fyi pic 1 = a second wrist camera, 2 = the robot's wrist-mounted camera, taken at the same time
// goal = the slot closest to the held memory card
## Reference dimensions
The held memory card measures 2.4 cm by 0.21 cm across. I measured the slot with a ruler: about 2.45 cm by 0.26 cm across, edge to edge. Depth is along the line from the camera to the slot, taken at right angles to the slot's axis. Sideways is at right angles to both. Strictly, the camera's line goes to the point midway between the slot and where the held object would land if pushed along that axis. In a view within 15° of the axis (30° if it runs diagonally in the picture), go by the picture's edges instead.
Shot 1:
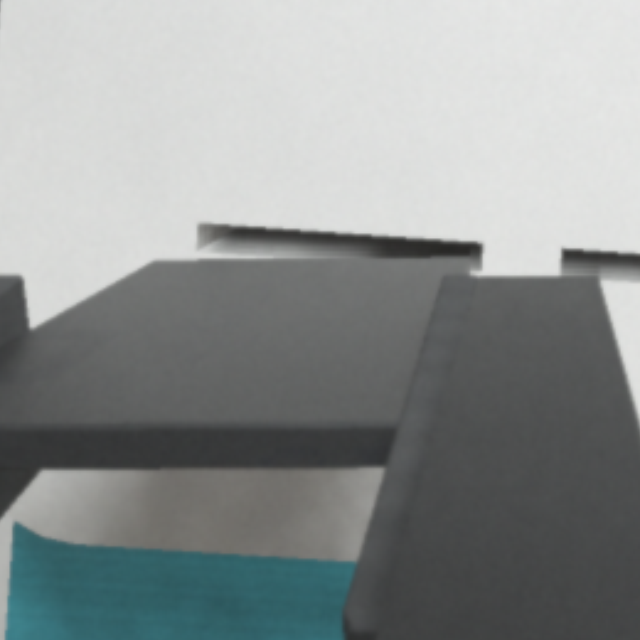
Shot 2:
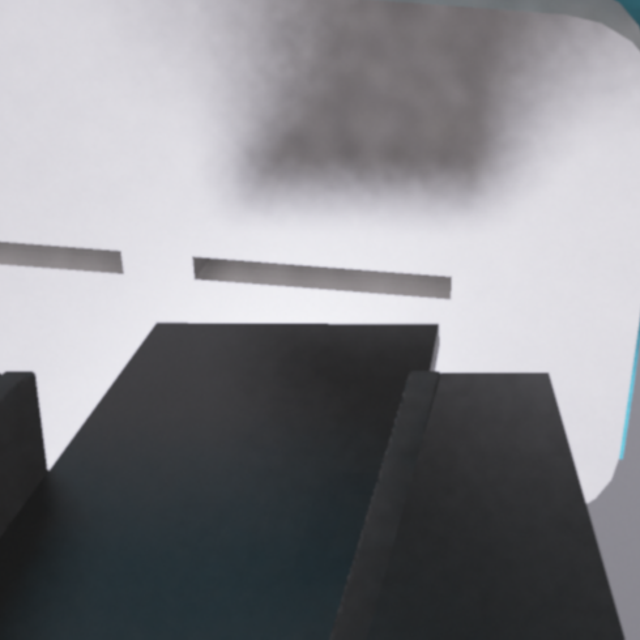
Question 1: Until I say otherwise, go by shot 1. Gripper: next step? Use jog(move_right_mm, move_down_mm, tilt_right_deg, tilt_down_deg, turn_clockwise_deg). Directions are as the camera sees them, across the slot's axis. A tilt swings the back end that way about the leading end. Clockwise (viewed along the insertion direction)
jog(0.1, 0.0, 1, -1, 4)
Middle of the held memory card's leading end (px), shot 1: (313, 271)
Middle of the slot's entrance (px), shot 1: (340, 247)
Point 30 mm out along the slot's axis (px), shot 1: (224, 360)
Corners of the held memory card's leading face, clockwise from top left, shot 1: (156, 258), (470, 257), (470, 284), (156, 286)
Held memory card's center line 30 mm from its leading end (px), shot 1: (149, 429)
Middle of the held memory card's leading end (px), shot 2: (299, 332)
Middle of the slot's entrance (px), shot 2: (322, 278)
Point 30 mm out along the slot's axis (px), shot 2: (209, 522)
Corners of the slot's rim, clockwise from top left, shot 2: (192, 256), (452, 276), (451, 299), (194, 279)
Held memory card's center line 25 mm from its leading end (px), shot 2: (192, 569)
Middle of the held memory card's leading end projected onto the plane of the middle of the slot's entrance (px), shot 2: (323, 278)
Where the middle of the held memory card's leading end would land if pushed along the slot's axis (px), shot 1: (338, 247)
